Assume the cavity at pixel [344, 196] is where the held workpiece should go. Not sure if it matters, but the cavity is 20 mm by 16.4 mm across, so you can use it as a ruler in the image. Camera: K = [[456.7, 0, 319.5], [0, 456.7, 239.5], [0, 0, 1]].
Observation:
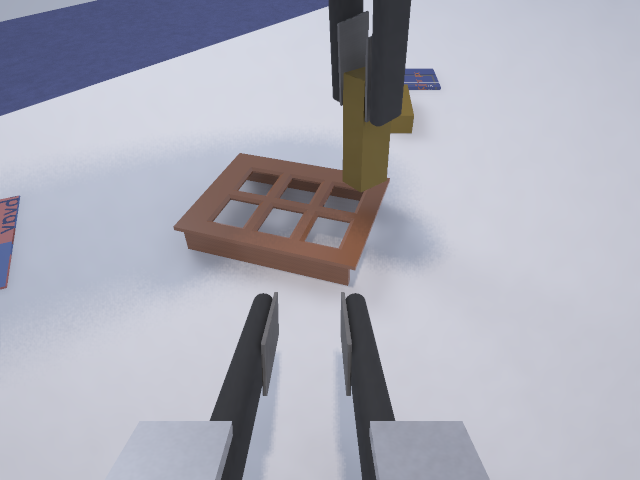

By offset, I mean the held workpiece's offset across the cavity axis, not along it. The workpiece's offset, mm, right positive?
9.9 mm
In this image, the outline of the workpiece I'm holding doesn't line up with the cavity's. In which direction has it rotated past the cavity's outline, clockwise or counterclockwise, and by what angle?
Clockwise, 34°.
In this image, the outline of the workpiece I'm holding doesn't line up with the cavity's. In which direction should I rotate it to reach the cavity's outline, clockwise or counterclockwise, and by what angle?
Counterclockwise, 34°.
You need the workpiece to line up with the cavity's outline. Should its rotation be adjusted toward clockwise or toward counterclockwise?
It should be adjusted toward counterclockwise.
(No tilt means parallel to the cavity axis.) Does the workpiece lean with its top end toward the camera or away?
away
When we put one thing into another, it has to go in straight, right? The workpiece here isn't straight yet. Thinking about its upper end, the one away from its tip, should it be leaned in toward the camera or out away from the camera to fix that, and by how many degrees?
In toward the camera, 3 degrees.
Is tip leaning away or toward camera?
toward
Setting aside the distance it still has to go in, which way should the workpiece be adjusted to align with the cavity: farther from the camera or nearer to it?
Farther
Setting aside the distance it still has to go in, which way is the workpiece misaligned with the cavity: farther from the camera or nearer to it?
Nearer
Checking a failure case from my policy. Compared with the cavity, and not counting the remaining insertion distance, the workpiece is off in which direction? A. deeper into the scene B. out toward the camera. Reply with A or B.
B
